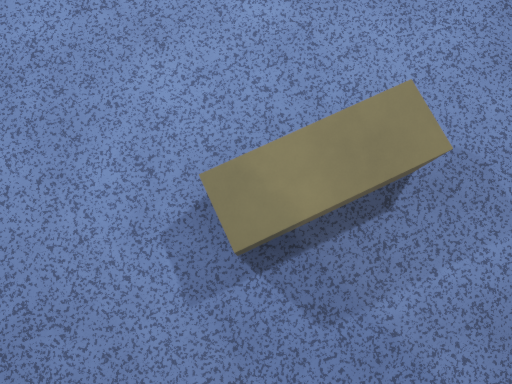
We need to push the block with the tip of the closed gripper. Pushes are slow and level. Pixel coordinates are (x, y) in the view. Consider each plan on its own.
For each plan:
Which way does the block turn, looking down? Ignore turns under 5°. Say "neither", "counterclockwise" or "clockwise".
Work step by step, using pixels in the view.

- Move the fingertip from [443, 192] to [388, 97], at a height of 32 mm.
Center of mass: [319, 173]
Looking along the push, its line passes 77 mm right of the center of mass.
Pushing on the right turns it counterclockwise.
Answer: counterclockwise

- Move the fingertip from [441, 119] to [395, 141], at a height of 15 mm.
Center of mass: [319, 173]
The line of the push goes through the center of mass.
That leaves almost no lever to turn it.
Answer: neither
